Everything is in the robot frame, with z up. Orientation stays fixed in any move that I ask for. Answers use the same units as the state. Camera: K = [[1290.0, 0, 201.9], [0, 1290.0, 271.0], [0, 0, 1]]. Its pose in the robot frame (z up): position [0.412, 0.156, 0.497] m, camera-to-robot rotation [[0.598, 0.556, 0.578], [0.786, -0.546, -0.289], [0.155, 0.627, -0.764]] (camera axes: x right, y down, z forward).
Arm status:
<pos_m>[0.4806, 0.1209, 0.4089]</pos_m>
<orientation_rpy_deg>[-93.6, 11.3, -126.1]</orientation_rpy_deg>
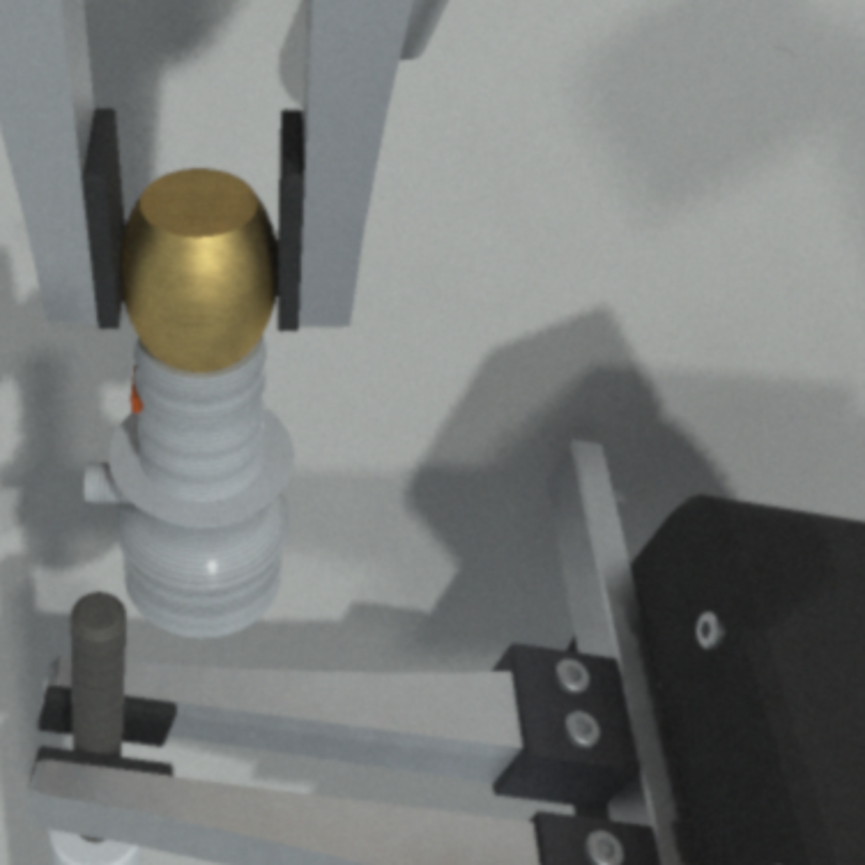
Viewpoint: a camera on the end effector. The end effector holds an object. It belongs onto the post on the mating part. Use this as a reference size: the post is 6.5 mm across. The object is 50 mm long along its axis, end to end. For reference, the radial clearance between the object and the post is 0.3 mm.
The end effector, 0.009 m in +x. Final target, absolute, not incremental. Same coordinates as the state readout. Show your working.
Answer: Now at [0.4806, 0.1209, 0.4089]
Move by [0.0090, 0.0000, 0.0000]
x: 0.4806 + 0.0090 = 0.4896
y: 0.1209 + 0.0000 = 0.1209
z: 0.4089 + 0.0000 = 0.4089
Answer: [0.4896, 0.1209, 0.4089]
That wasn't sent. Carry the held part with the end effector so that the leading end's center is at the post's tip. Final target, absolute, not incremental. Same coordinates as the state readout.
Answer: [0.4802, 0.1066, 0.4062]
